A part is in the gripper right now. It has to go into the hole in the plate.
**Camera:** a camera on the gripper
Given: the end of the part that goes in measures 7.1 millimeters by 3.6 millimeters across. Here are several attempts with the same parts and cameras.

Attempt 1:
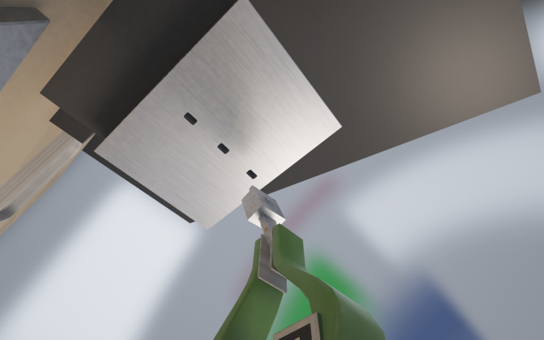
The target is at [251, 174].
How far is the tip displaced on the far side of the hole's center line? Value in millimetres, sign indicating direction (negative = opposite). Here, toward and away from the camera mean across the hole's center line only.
-2.4
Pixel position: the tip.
[254, 188]
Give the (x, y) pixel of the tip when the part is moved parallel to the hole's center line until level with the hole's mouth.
[252, 171]
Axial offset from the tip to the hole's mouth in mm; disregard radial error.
21.3 mm

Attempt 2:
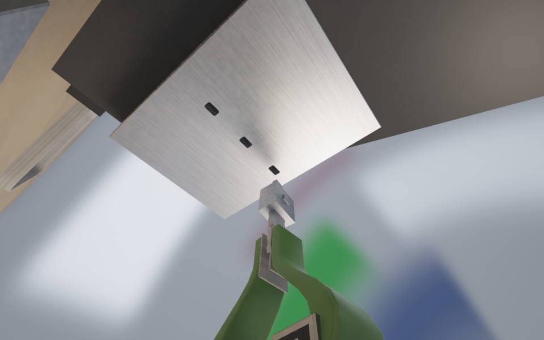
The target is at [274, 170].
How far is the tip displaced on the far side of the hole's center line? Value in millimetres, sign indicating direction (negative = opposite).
3.3
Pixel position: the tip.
[277, 183]
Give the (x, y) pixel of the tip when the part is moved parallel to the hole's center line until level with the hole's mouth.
[276, 174]
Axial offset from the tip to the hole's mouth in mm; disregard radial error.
9.1 mm

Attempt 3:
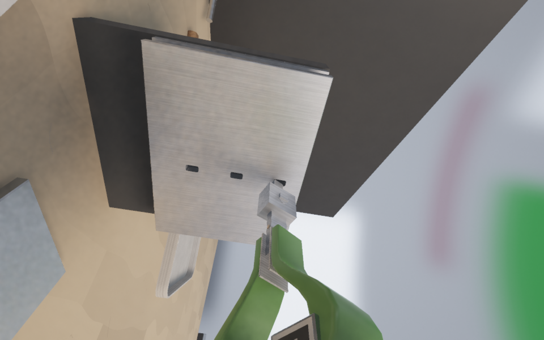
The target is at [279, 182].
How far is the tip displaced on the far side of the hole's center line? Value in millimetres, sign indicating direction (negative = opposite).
-0.2
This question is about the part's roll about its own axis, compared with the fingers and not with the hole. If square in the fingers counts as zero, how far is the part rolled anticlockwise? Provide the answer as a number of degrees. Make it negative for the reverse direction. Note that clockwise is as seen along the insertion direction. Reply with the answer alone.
7.7
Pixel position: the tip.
[277, 183]
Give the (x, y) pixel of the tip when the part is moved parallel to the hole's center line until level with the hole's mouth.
[277, 182]
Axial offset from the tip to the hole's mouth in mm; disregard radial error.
0.5 mm

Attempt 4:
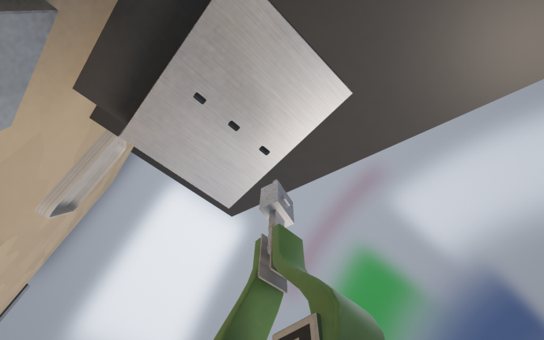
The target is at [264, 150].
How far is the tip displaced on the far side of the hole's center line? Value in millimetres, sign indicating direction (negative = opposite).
8.1
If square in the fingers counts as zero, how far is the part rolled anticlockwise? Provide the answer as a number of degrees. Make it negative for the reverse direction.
-17.0
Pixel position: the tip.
[277, 183]
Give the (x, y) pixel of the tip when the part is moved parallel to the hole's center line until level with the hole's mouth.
[276, 160]
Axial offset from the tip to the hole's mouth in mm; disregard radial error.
29.7 mm

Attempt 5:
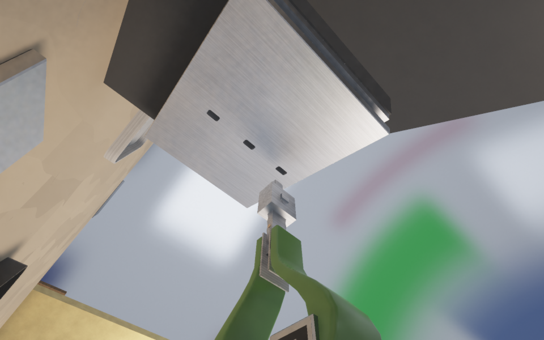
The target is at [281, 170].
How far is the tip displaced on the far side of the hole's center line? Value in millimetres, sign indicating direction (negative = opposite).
0.3
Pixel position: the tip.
[277, 183]
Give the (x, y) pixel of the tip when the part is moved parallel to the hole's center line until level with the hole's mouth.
[281, 171]
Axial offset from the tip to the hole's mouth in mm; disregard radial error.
10.9 mm

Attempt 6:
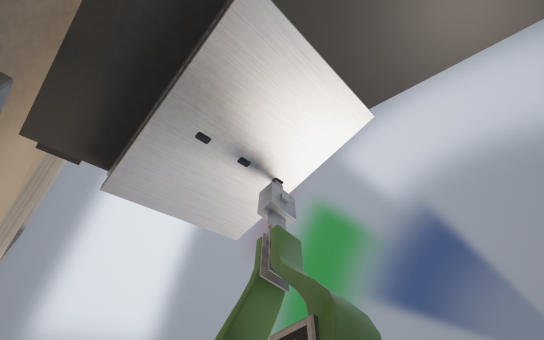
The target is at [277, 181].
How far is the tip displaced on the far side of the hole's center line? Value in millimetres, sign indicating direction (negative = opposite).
0.0
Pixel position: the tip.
[277, 183]
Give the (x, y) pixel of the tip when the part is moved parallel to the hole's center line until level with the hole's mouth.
[276, 182]
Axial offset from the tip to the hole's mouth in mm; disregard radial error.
0.9 mm
